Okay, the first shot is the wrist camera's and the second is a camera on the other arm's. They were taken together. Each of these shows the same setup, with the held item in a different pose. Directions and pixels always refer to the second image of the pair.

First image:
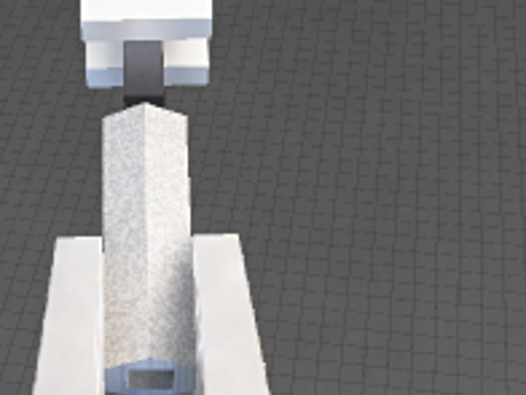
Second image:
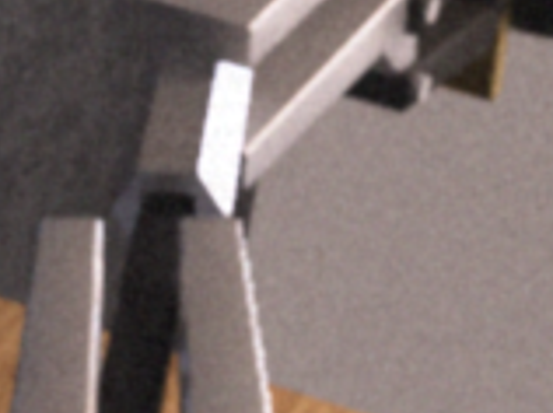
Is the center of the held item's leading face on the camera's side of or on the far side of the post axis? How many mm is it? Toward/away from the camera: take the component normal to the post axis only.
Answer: 0 mm
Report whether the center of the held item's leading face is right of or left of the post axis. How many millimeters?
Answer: 0 mm
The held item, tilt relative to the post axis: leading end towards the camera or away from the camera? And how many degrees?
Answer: 0°

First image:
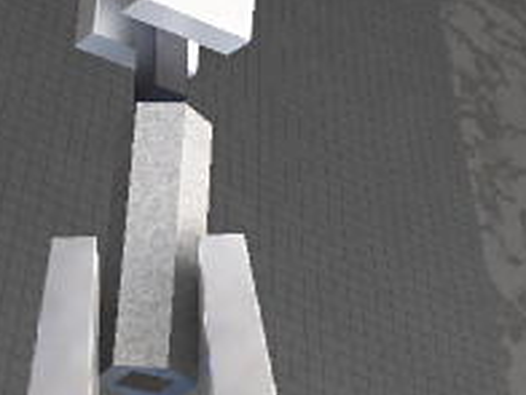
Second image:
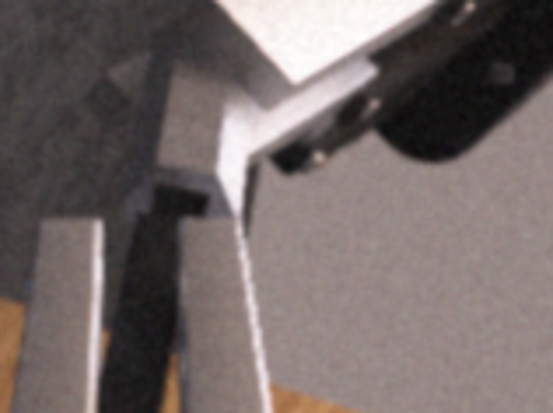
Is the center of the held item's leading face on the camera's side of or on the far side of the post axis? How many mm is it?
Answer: 0 mm
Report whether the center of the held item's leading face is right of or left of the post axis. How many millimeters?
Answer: 1 mm right
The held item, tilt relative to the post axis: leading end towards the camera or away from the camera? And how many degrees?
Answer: 3° towards
